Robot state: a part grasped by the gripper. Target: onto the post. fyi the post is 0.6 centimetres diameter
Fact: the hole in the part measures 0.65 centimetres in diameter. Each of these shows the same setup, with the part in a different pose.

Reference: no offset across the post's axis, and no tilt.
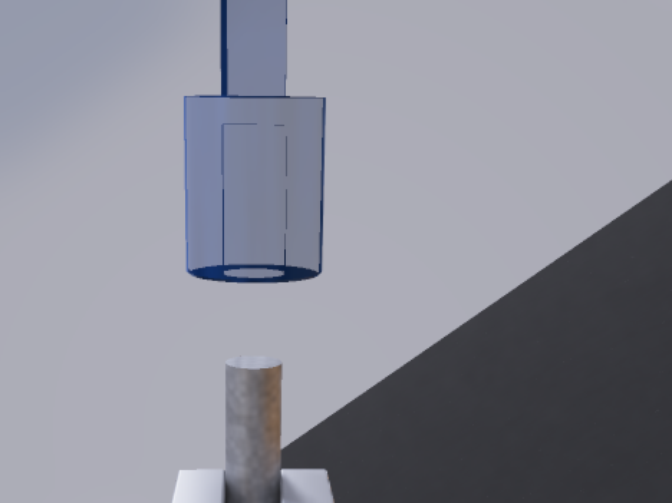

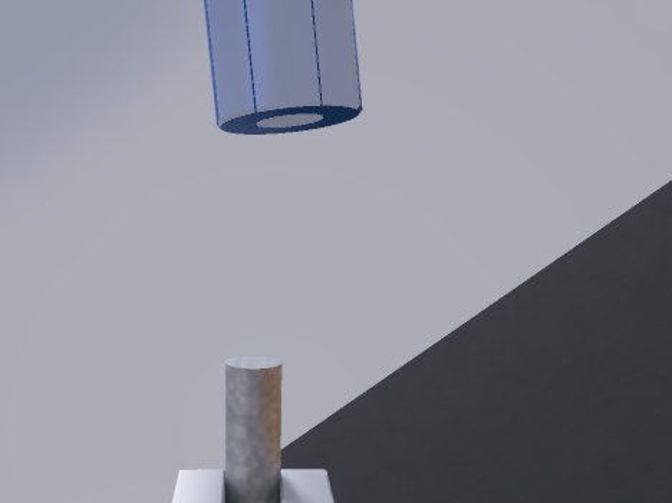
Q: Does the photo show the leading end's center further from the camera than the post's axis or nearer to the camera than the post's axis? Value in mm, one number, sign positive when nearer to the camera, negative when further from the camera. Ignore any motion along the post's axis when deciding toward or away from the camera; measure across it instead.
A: +3.6
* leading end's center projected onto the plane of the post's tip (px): x=286, y=370
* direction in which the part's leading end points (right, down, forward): [0.10, 0.99, 0.12]

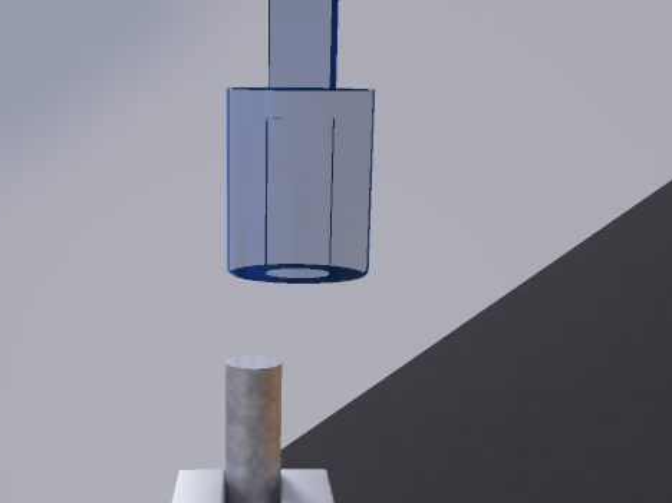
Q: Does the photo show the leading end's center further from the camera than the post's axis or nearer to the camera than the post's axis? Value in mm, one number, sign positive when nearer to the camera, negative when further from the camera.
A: +4.3
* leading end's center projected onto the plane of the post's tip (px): x=295, y=372
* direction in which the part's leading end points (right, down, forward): [-0.01, 0.96, 0.29]

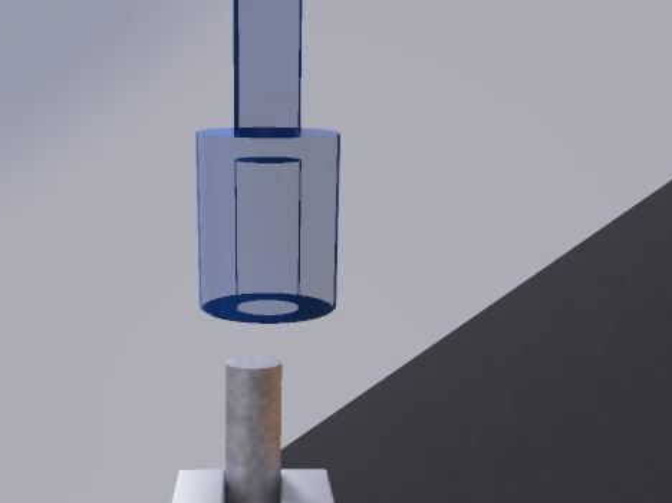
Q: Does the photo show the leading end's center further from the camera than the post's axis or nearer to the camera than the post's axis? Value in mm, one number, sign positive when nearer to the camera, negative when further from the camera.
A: +1.8
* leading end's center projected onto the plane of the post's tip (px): x=267, y=366
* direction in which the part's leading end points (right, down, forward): [0.00, 0.94, 0.35]

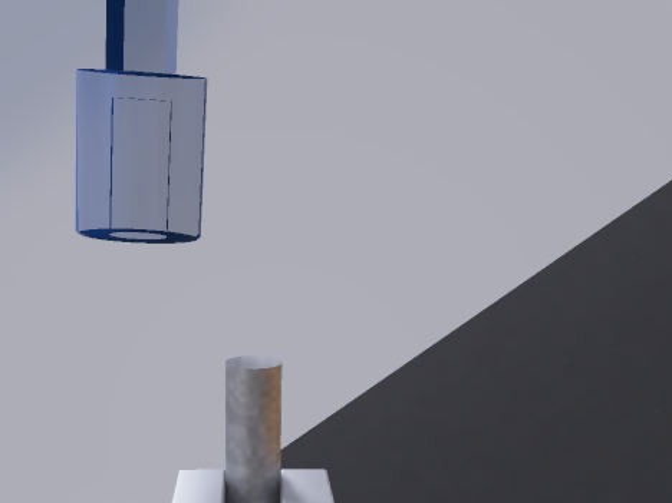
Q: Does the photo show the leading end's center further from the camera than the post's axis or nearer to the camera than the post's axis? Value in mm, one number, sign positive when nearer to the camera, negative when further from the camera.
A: -12.2
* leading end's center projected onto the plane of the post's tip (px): x=141, y=338
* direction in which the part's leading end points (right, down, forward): [-0.06, 0.96, 0.29]

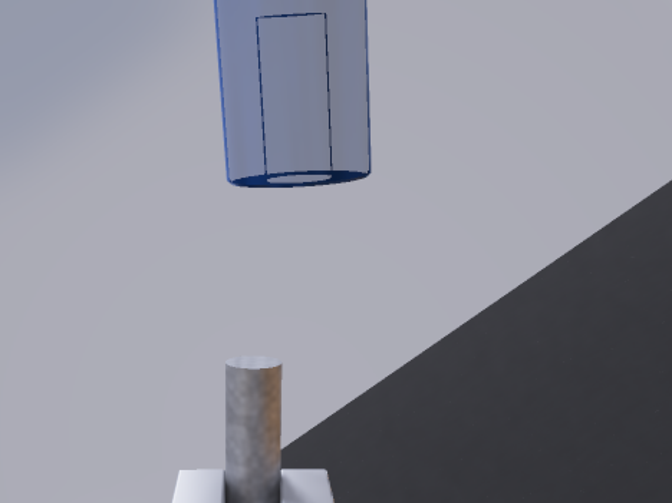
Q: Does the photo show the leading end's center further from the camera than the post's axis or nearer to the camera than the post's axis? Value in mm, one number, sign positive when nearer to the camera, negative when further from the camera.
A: +4.0
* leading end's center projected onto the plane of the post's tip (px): x=295, y=371
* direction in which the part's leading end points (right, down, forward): [0.06, 0.94, 0.34]

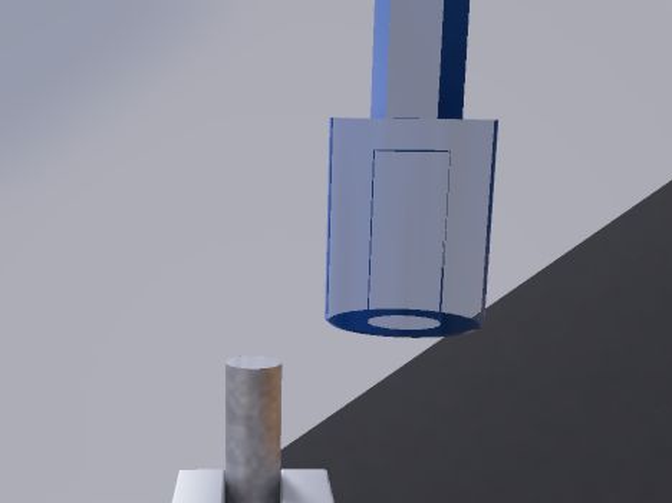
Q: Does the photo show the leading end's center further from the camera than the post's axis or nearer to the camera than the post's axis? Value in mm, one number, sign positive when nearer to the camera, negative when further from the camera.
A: +15.6
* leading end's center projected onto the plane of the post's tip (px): x=399, y=404
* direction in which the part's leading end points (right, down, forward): [-0.01, 0.96, 0.29]

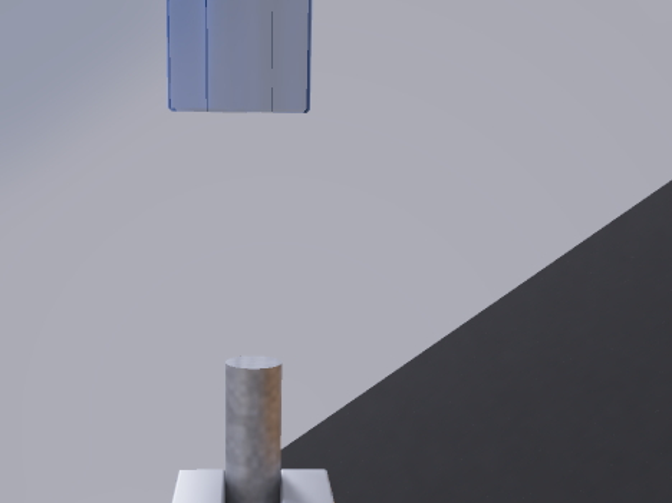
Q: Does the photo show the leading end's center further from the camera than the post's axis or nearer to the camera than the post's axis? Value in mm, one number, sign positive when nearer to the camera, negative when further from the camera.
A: -0.4
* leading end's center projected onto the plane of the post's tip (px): x=239, y=361
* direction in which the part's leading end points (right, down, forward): [-0.01, 0.96, 0.29]
